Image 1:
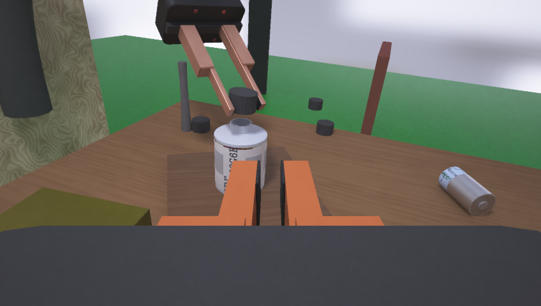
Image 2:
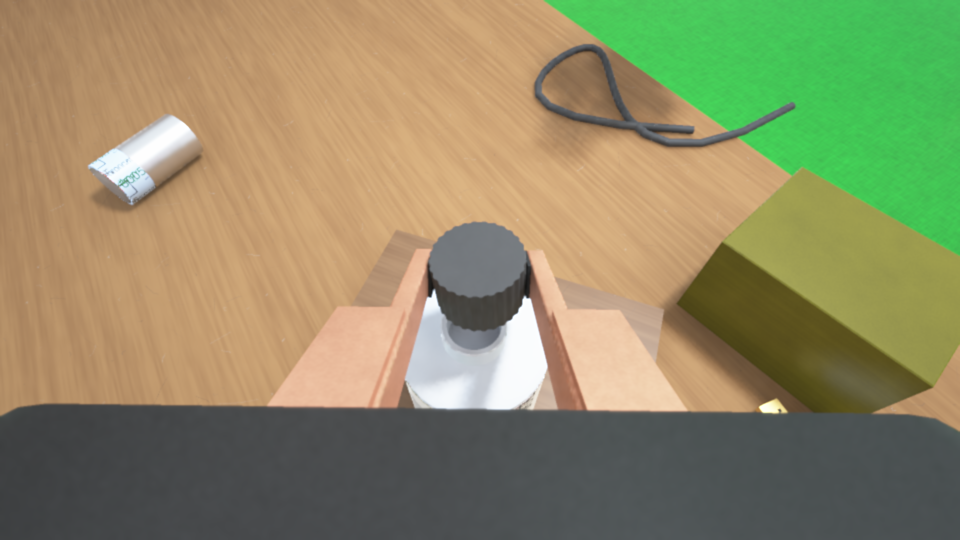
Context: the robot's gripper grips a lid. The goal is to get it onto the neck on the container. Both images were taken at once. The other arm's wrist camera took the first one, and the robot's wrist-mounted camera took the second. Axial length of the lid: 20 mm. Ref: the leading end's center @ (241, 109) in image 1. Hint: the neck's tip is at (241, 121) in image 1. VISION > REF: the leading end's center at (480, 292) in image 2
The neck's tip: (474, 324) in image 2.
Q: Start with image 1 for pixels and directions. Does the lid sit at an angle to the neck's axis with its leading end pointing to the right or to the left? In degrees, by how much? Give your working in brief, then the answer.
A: Leading end at (241, 109)
10 mm back along its center line: (242, 100)
If it were straight, that would be at (241, 100)
The difference has a component of 0.8 px to the right
At about 0.95 px/mm, that's 0.8 / 0.95 = 0.8 mm
Its back end leans asin(0.8 / 10) = 5° that way, so its leading end points to the left
Final answer: 5° left
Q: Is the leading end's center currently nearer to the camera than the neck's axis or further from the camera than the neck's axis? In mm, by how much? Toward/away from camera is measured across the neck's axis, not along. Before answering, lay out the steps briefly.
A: Image 1: leading end at (241, 109), neck at (241, 121)
Image 2: leading end at (480, 292), neck at (474, 324)
Let g be the gap along the axis, d the offset away from image 1's camera, and s the offset to the right in image 1
s ≈ 0.1 mm
In image 1 it looks 13.5 mm out along the axis: 0.92 g + 0.39 d = 13.5
In image 2 it looks 10.8 mm out along the axis: 0.45 g - 0.75 d + 0.48 s = 10.8
Solving: g = 16.5 mm, d = -4.4 mm
Final answer: 4.4 mm nearer
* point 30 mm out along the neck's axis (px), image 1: (241, 95)
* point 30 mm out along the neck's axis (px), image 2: (474, 280)
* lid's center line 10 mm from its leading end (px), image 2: (478, 275)
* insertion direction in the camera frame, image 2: [-0.01, 0.56, 0.83]
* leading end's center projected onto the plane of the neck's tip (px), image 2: (480, 315)
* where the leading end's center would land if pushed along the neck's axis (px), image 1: (241, 123)
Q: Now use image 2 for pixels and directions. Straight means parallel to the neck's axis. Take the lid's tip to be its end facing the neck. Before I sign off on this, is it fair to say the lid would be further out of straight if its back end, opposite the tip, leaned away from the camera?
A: Yes
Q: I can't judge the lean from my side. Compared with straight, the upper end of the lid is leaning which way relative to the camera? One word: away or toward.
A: away
